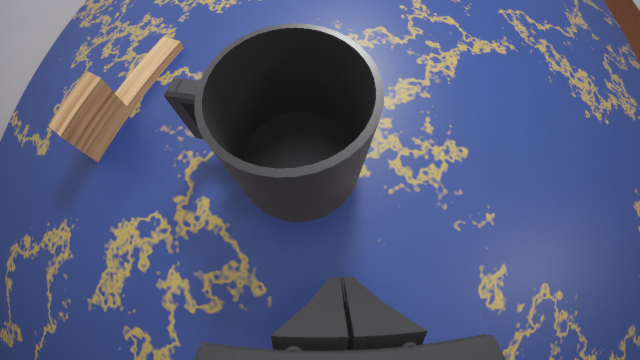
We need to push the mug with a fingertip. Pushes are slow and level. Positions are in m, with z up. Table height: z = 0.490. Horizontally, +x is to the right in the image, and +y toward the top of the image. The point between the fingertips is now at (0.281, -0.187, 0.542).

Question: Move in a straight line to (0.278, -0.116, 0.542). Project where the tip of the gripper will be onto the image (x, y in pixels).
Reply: (331, 135)

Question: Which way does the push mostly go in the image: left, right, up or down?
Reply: up

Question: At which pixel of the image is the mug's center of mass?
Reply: (285, 136)

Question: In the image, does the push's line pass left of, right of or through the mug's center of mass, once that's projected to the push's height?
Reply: Right of it

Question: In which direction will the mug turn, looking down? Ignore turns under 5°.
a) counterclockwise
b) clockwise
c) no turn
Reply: a

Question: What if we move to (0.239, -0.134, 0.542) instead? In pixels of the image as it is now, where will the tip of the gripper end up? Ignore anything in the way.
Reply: (253, 168)

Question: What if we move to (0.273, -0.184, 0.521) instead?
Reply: (322, 275)
